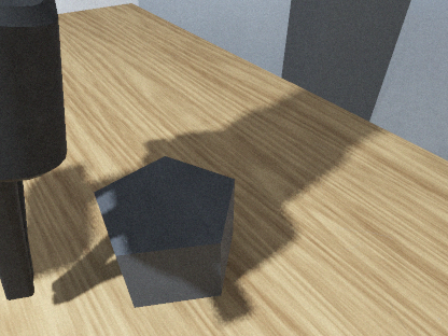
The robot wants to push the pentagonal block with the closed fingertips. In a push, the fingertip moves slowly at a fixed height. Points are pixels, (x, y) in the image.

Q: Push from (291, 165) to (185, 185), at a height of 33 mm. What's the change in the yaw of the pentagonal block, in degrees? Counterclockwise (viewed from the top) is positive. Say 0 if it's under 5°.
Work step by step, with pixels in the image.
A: In the image, it goes mostly left.
The center of mass is at (171, 229). Projected to the push's height, it's at (169, 213).
The push's line passes above the center of mass.
Pushing left, above the center of mass, turns it counterclockwise.
Answer: 13
